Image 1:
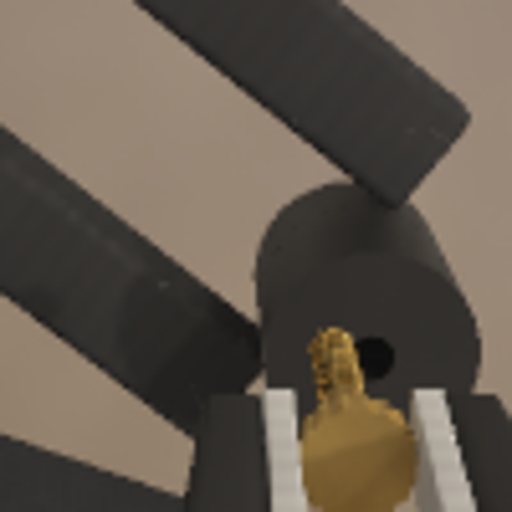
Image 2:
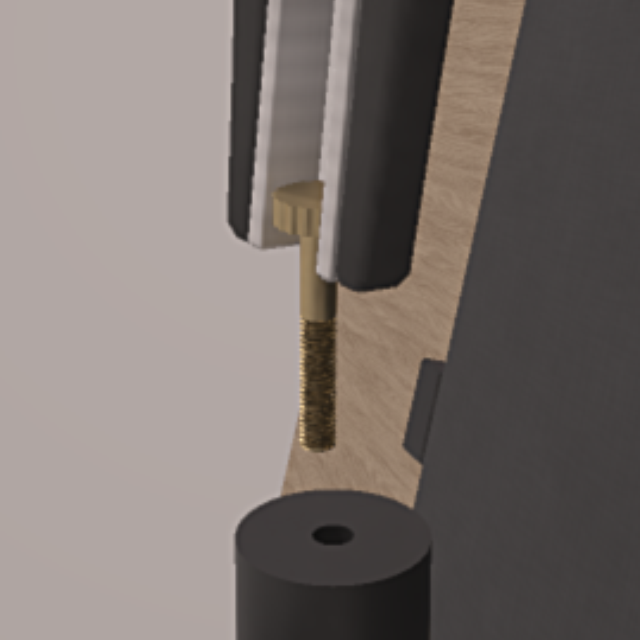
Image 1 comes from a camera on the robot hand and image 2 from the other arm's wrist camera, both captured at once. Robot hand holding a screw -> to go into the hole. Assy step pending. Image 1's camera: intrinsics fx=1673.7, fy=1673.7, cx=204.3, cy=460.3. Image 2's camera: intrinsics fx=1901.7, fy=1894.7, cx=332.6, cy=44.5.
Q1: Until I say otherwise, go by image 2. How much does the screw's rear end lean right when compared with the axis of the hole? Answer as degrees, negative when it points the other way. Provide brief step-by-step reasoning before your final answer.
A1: Leading end at [317, 444]
20 mm back along its center line: [319, 206]
If it were straight, that would be at [317, 206]
The difference has a component of 1.7 px right
At about 13.01 px/mm, that's 1.7 / 13.01 = 0.1 mm
Its rear end leans asin(0.1 / 20) = 0° that way
So: 0

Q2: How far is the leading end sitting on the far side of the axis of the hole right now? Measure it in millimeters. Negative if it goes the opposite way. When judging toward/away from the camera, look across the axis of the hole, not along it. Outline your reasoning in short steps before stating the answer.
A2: Image 2: leading end at [317, 444], hole at [333, 535]
Image 1: leading end at [332, 347], hole at [371, 358]
Let g be the gap along the axis, d the offset away from image 2's camera, and s the offset to the right in image 2
s ≈ -1.2 mm
In image 2 it looks 7.0 mm out along the axis: 0.88 g + 0.48 d = 7.0
In image 1 it looks -1.5 mm out along the axis: 0.33 g + 0.77 d + 0.54 s = -1.5
Solving: g = 11.2 mm, d = -5.9 mm
So: -5.9

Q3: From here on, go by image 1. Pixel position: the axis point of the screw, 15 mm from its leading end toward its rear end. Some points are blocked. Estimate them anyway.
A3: [349, 428]

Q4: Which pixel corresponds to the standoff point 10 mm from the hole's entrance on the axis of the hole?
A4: [384, 404]

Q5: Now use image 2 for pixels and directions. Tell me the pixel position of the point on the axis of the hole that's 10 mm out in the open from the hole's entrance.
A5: [333, 425]

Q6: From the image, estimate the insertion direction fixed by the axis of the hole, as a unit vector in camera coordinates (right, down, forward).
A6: [0.00, 0.97, 0.24]

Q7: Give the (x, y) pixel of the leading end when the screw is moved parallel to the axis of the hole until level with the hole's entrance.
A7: [318, 570]

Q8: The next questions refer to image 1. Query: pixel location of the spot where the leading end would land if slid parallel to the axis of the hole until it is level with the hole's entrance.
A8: [321, 300]
